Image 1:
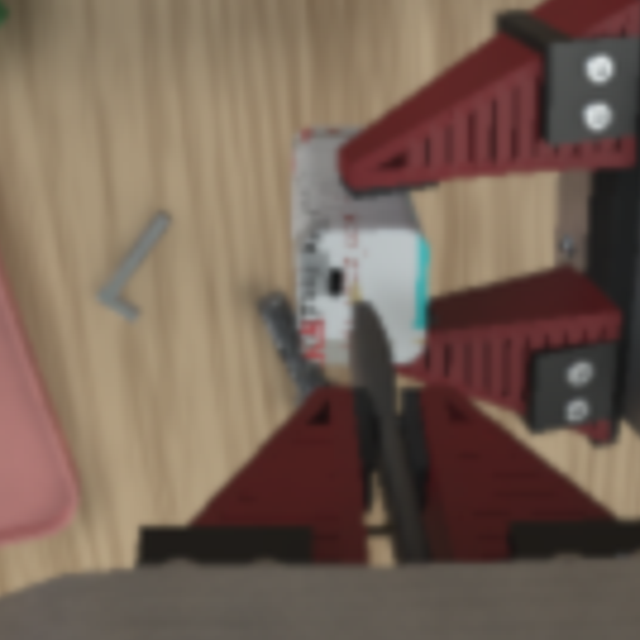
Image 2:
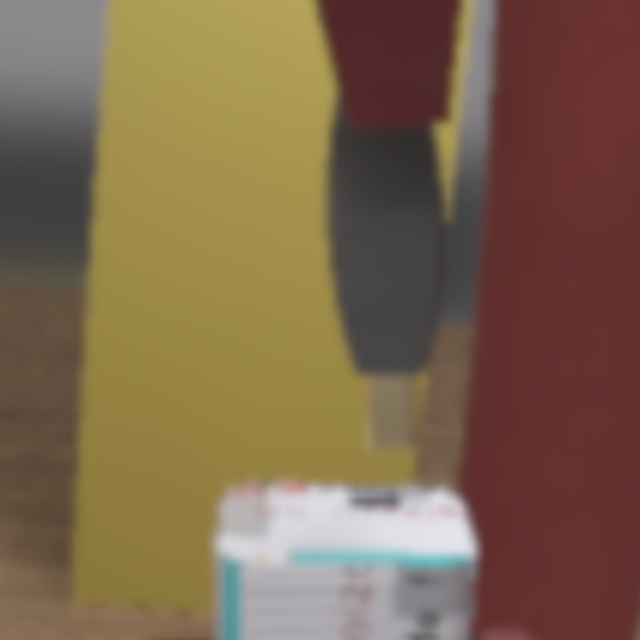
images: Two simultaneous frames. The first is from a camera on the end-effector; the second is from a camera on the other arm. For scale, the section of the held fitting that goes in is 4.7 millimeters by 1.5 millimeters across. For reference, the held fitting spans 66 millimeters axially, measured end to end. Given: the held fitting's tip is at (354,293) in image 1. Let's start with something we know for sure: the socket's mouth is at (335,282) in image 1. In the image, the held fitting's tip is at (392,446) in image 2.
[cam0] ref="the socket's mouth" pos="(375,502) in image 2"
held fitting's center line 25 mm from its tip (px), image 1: (376,392)
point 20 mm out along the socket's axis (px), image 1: (345,347)
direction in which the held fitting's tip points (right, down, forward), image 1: [-0.08, -0.53, 0.85]
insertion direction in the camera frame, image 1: [-0.05, -0.47, 0.88]
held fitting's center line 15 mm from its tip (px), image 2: (388,288)
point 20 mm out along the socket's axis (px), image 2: (383,296)
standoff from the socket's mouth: 6.4 mm
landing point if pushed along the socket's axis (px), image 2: (390,511)
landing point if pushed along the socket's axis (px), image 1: (351,275)

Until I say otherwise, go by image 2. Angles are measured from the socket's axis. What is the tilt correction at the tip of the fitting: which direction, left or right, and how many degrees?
Left, 4°

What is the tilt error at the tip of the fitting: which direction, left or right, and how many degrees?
Right, 4°

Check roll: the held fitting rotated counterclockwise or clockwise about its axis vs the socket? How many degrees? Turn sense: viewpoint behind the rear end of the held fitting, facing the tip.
Can't tell exactly from this view: probably between 9° clockwise and 28° counterclockwise. I'd look again from closer, or from another side.

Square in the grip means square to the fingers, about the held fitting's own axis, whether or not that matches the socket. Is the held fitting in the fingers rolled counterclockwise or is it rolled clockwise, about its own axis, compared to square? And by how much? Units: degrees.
Hard to tell from this view: probably between 22° clockwise and 15° counterclockwise. A closer look or another angle would help.

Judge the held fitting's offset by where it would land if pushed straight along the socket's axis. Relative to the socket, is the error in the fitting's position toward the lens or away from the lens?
Toward the lens

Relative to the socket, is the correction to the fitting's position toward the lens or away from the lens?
Away from the lens

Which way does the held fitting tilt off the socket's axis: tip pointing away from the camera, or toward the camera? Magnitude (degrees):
away, 2°
